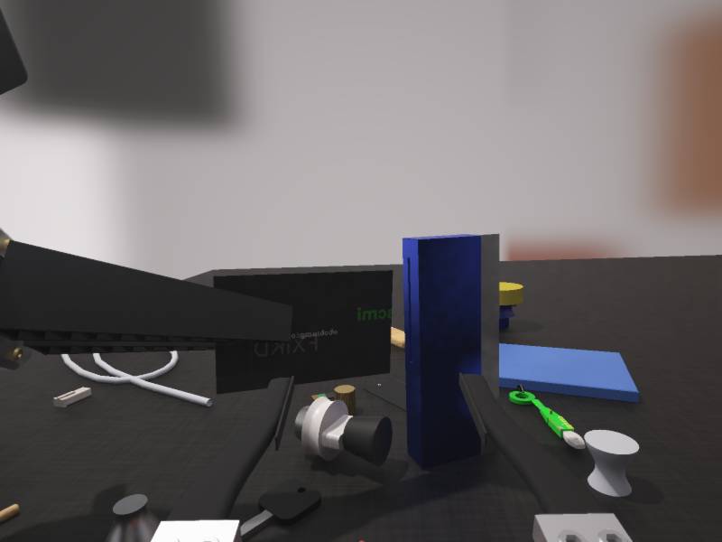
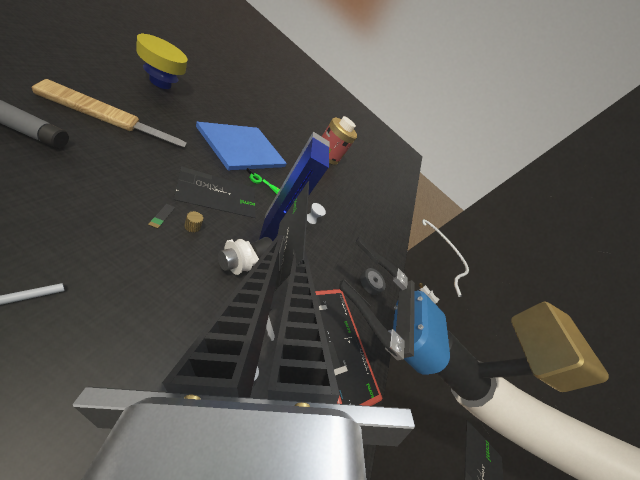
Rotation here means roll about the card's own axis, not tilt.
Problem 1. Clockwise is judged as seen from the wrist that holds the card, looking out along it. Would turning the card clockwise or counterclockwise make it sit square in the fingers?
Counterclockwise
